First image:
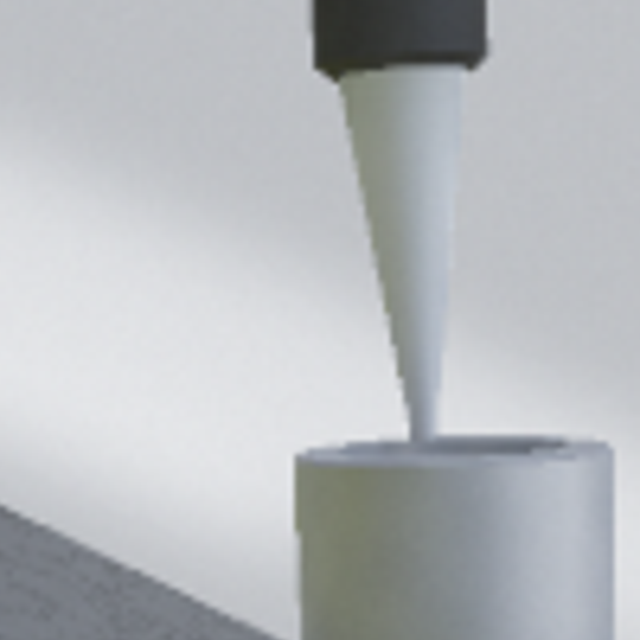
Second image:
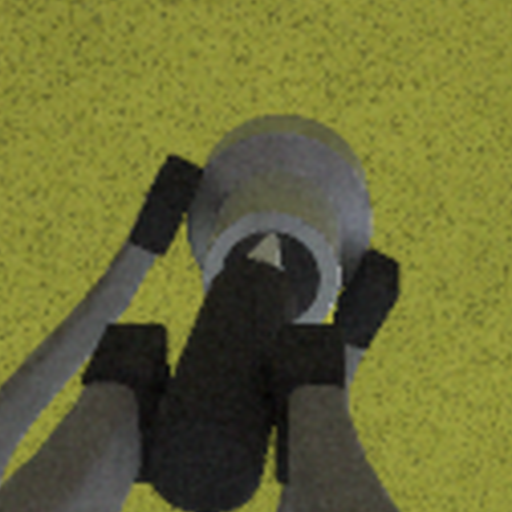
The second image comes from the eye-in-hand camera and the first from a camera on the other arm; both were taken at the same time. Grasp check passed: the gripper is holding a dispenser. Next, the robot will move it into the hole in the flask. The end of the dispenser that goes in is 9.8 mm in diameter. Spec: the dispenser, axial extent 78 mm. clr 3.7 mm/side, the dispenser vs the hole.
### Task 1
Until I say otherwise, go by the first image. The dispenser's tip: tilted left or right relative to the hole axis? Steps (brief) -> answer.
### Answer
Tip at [424, 438]
30 mm back along its center line: [401, 54]
If it were straight, that would be at [417, 55]
The difference has a component of 15.9 px left
At about 13.14 px/mm, that's 15.9 / 13.14 = 1.2 mm
Its tail end leans asin(1.2 / 30) = 2° that way, so its tip points right
Answer: Right
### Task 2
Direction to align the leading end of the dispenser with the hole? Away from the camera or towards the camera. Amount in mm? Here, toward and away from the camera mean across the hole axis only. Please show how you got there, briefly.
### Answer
The first image: tip at [424, 438], hole at [452, 447]
The second image: tip at [271, 238], hole at [270, 278]
Let g be the gap along the axis, d the offset away from the first image's camera, and s the offset to the right in the first image
s ≈ -2.2 mm
In the first image it looks 0.8 mm out along the axis: 1.0 g + 0.08 d = 0.8
In the second image it looks -6.8 mm out along the axis: 0.33 g - 0.93 d + 0.19 s = -6.8
Solving: g = 0.2 mm, d = 6.9 mm
Answer: 6.9 mm towards
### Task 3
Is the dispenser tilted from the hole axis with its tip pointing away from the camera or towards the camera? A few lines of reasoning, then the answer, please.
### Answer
If it were straight, the dispenser would be seen about 86° from end-on
It's seen about 84° from end-on
Its tail end leans 86 - 84 = 2° towards the camera, so its tip points away from the camera
Answer: Away
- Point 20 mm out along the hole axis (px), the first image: [447, 178]
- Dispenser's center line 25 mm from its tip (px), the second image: [255, 291]
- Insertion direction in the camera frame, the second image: [-0.01, -0.42, 0.91]
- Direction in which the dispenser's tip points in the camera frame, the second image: [0.04, -0.44, 0.90]
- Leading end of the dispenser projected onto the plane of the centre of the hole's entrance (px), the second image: [271, 238]
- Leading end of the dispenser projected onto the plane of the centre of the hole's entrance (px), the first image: [424, 441]
